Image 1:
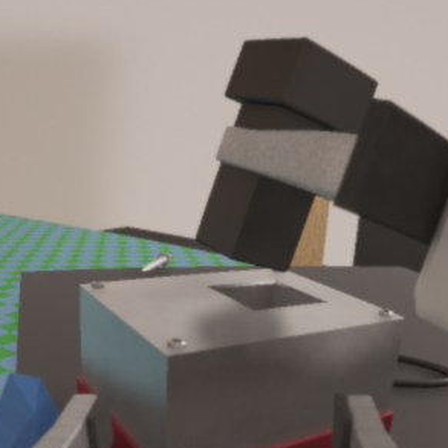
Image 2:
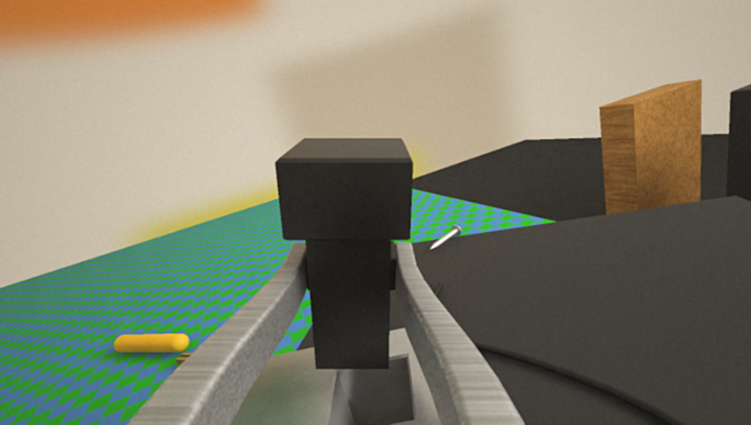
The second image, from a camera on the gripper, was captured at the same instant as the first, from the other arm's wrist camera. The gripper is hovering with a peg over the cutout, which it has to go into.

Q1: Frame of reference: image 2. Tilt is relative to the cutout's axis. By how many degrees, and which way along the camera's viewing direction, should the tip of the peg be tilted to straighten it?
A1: 8° toward the camera
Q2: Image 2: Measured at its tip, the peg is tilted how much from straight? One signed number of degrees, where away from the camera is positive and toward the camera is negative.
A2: +8°
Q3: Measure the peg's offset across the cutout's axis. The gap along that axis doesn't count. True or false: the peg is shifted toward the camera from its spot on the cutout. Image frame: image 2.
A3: False
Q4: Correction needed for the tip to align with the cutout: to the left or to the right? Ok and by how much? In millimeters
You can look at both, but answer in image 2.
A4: 0.5 mm right
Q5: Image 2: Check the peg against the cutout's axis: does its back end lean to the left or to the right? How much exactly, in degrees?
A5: 13 degrees right
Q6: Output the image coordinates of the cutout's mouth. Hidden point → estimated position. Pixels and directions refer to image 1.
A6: (266, 293)
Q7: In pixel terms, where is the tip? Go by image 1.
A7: (240, 256)
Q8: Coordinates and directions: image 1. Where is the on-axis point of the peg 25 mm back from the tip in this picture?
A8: (261, 197)
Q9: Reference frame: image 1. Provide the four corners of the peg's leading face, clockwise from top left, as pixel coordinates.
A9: (197, 241), (247, 254), (283, 272), (231, 260)
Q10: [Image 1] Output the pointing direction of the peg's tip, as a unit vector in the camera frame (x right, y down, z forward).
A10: [-0.33, 0.91, 0.26]
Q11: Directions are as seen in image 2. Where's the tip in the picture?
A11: (354, 345)
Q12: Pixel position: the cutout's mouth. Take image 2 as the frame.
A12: (370, 390)
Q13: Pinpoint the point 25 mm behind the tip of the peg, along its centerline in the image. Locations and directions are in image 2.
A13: (353, 295)
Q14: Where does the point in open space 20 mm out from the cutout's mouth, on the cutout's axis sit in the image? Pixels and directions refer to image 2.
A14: (357, 349)
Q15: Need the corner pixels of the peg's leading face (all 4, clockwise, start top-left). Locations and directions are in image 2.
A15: (328, 325), (384, 325), (385, 369), (319, 369)
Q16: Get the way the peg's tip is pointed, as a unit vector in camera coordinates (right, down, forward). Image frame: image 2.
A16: [0.00, 0.93, 0.36]
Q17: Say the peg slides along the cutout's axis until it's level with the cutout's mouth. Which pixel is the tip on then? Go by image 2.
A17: (361, 367)
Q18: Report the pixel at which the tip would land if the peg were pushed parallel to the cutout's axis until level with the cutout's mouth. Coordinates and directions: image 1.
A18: (237, 285)
